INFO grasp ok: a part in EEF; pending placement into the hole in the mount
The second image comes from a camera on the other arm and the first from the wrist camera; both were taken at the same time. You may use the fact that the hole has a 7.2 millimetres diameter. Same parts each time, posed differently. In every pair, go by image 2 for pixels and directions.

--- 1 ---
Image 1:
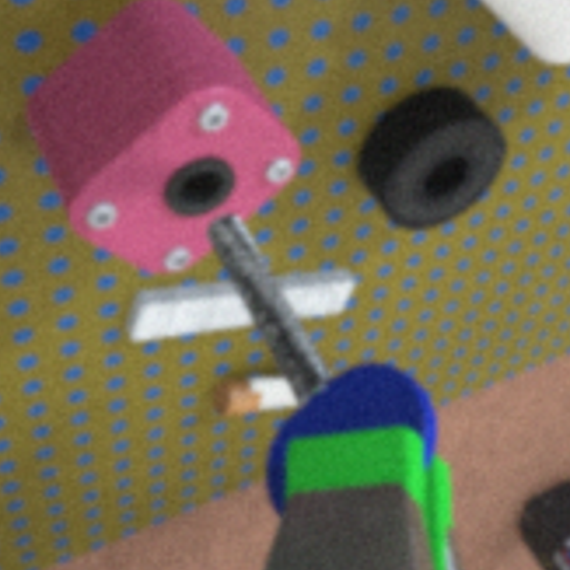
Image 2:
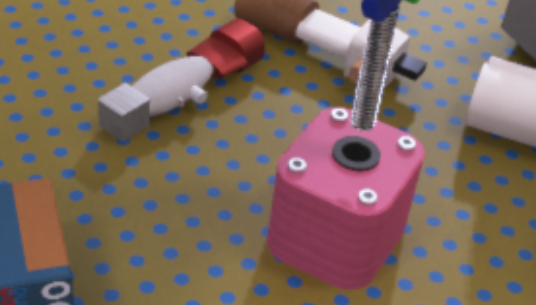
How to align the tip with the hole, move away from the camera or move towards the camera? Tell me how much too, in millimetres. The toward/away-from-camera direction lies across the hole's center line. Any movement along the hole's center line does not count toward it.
0.0 mm

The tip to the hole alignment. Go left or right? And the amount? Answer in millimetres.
0.0 mm

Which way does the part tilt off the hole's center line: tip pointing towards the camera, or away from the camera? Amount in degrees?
0°

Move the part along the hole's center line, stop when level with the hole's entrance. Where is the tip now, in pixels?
(356, 151)

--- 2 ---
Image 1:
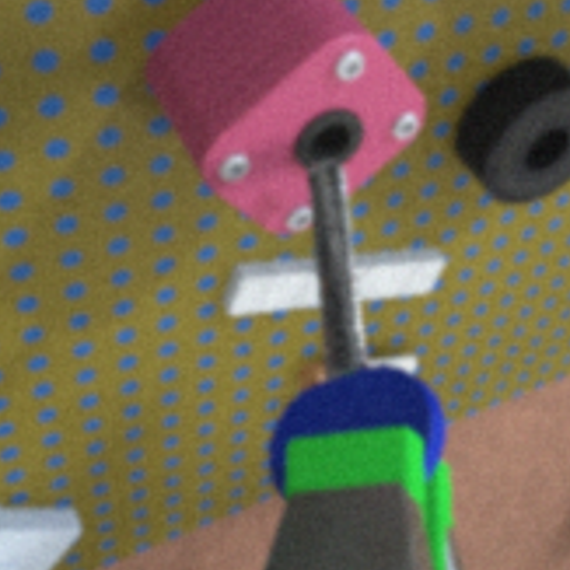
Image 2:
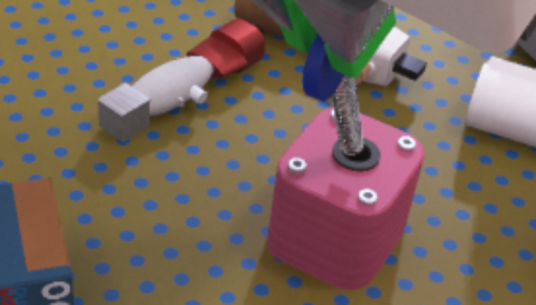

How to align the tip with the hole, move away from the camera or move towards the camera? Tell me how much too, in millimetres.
2.9 mm away

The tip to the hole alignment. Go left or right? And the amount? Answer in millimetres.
1.6 mm right

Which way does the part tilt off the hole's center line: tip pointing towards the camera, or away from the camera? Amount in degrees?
22° away

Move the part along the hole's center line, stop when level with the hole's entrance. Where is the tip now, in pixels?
(348, 158)

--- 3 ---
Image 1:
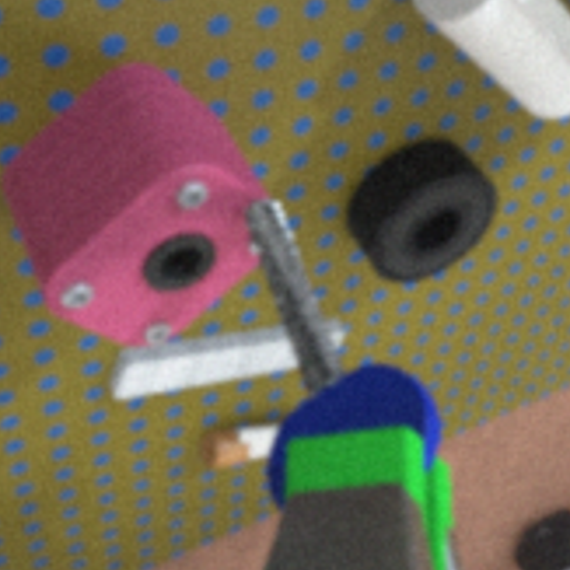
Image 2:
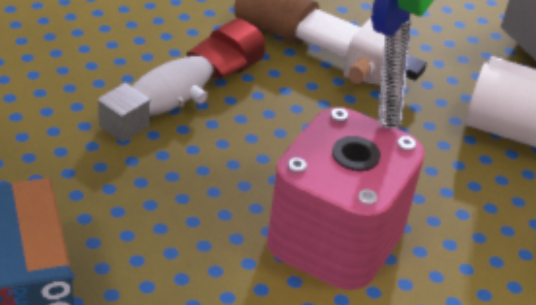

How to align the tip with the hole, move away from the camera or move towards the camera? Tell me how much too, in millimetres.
13.8 mm towards

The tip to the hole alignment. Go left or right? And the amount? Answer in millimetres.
6.5 mm left

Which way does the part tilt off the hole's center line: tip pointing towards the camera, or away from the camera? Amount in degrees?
6° away

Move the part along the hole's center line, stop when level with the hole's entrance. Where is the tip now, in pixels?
(389, 122)

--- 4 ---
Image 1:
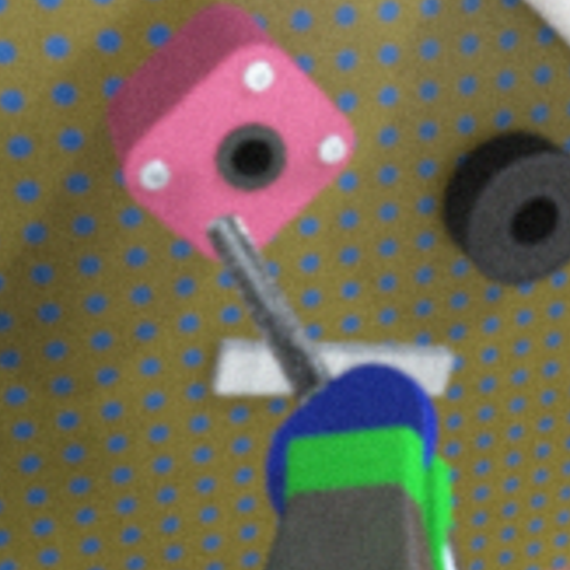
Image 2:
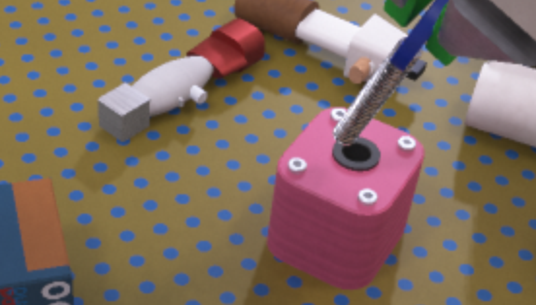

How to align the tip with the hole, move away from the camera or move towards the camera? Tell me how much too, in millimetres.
8.8 mm away

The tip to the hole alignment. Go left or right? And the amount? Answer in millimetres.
3.9 mm right

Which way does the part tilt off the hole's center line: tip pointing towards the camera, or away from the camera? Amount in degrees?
10° away

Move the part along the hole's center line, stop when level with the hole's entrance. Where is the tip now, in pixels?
(336, 171)

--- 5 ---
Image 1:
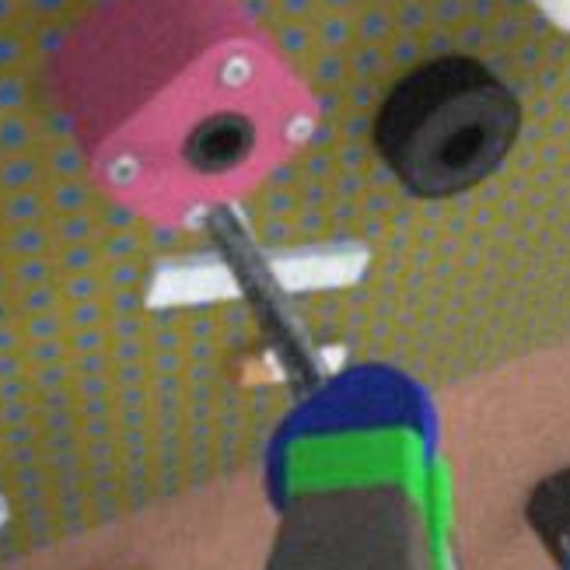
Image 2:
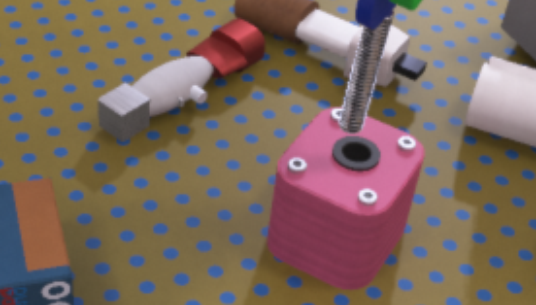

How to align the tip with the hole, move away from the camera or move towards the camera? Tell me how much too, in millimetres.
5.0 mm away

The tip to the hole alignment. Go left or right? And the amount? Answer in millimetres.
2.7 mm right

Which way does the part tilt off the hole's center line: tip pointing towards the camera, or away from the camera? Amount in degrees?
3° away

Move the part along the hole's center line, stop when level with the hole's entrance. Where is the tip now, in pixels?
(343, 162)
